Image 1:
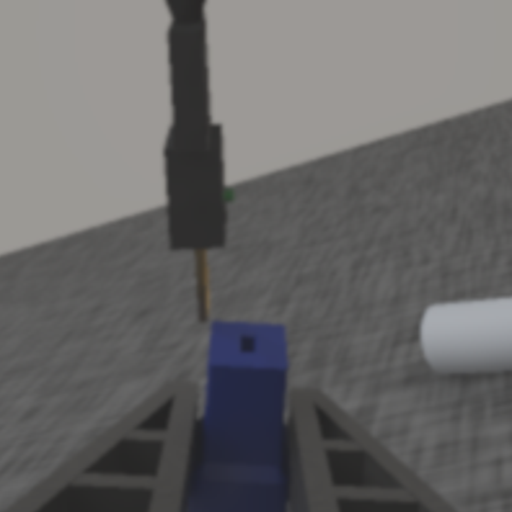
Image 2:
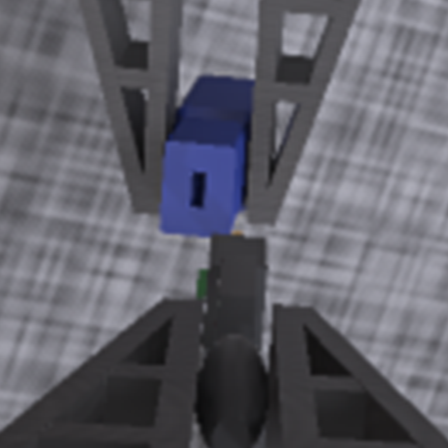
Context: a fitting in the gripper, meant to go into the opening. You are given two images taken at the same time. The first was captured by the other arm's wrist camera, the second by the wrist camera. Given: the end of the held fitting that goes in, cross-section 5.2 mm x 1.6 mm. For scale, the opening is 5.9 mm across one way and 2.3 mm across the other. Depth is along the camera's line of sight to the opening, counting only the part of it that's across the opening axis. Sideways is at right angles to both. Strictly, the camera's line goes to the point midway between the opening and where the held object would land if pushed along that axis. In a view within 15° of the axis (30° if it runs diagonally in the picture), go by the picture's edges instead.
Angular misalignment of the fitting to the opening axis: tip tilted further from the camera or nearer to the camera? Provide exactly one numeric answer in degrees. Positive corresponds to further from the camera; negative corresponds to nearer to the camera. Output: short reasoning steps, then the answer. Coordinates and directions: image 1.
If it were straight, the fitting would be seen about 66° from end-on
It's seen about 61° from end-on
Its rear end leans 66 - 61 = 5° nearer to the camera, so its tip points further from the camera
So: 5

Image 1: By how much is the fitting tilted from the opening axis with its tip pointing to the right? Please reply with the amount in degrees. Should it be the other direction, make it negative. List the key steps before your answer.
Tip at x=204, y=315
30 mm back along its center line: x=194, y=139
If it were straight, that would be at x=214, y=134
The difference has a component of 19.6 px to the left
At about 6.4 px/mm, that's 19.6 / 6.4 = 3.1 mm
Its rear end leans asin(3.1 / 30) = 6° that way, so its tip points to the right
So: 6

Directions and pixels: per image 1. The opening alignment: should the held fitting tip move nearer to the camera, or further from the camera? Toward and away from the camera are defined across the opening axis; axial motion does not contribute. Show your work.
Image 1: tip at x=204, y=315, opening at x=248, y=343
Image 2: tip at x=236, y=246, opening at x=197, y=190
Let g be the gap along the axis, d the offset away from image 1's camera, and s the offset to the right in image 1
s ≈ -7.1 mm
In image 1 it looks 3.9 mm out along the axis: 0.91 g + 0.42 d + 0.01 s = 3.9
In image 2 it looks 5.4 mm out along the axis: 0.34 g + 0.88 d + 0.32 s = 5.4
Solving: g = 0.4 mm, d = 8.6 mm
So: nearer
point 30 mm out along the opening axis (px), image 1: x=260, y=153
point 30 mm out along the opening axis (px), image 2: x=166, y=259
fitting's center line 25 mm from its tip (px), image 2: x=235, y=294
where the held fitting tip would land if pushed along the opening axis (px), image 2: x=236, y=245
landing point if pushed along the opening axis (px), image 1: x=204, y=317

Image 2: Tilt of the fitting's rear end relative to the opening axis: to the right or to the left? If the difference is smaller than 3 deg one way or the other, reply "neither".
right

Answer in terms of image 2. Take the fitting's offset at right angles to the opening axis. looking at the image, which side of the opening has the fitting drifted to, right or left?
right

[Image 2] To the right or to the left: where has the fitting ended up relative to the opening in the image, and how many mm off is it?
To the right, 9.3 mm
